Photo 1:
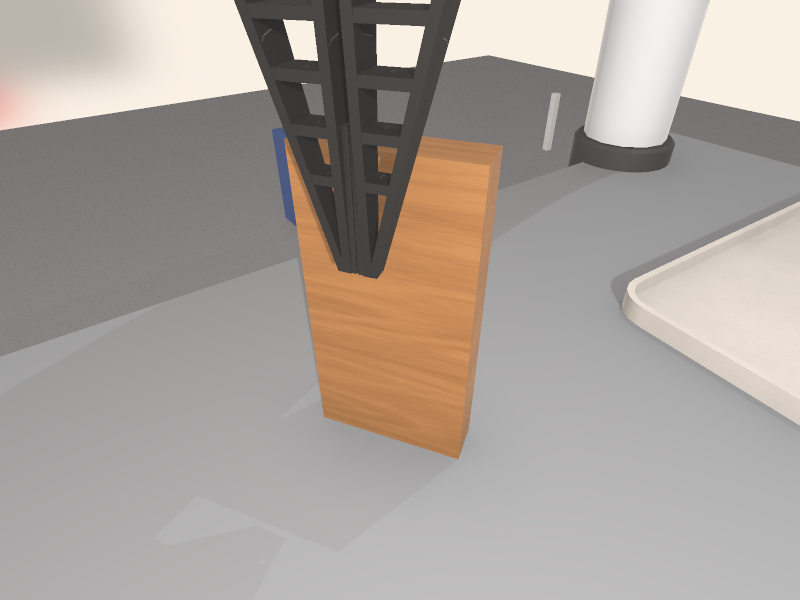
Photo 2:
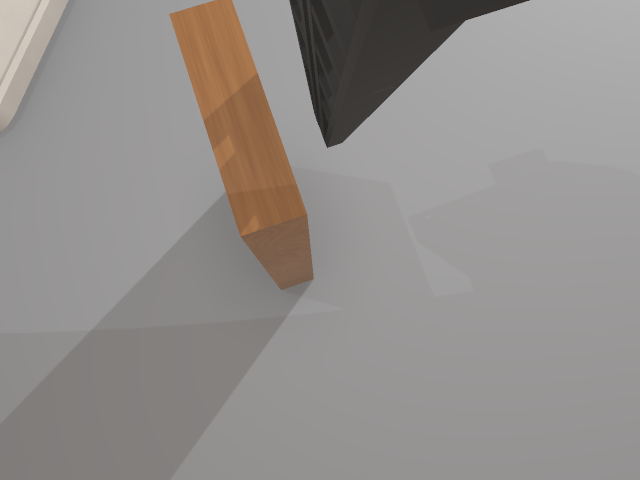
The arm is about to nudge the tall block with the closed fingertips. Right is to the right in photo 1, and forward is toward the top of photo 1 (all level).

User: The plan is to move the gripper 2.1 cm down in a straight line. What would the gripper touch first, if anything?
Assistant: Nothing
